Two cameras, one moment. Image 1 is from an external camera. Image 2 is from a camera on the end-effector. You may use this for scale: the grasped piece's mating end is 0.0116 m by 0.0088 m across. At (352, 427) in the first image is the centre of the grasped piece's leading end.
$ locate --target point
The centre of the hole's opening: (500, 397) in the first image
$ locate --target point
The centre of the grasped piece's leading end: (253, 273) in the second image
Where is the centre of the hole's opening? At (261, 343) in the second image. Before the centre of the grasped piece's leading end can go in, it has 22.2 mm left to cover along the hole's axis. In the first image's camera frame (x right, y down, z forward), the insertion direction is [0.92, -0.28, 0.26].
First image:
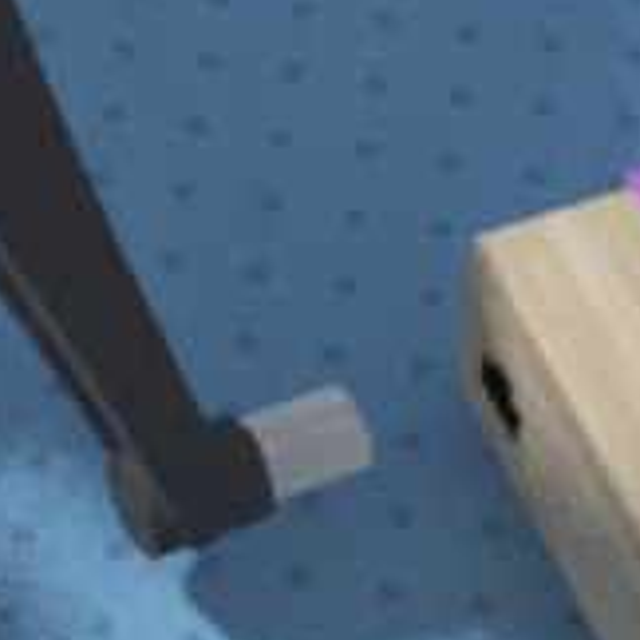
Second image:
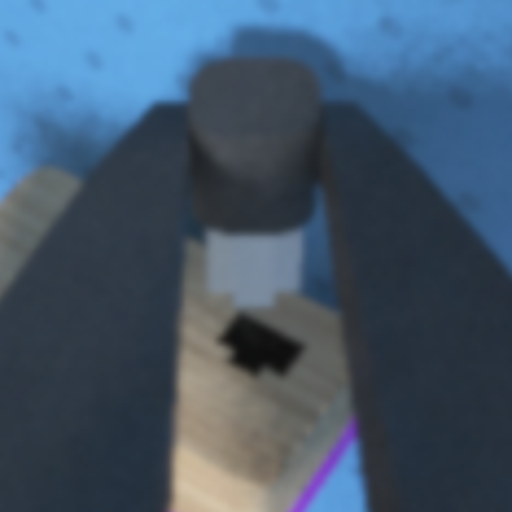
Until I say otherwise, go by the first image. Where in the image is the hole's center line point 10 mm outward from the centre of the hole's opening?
(433, 419)
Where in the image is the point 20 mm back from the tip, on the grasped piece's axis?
(216, 476)
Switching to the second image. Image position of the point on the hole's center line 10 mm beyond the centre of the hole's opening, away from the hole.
(264, 305)
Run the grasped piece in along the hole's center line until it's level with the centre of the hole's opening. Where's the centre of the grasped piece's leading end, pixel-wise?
(246, 363)
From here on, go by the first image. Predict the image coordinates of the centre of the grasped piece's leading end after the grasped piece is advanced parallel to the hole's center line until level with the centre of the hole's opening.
(503, 379)
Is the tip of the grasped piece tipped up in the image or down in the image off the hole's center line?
up
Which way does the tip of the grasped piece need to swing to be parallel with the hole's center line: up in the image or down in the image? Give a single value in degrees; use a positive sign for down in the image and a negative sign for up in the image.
2.1
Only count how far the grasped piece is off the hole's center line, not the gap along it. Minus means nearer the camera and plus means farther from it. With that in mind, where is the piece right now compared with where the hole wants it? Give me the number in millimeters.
-3.5 mm
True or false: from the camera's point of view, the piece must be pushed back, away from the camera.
True
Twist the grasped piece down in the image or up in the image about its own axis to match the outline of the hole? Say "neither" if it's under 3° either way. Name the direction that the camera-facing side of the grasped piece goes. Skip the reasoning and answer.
down
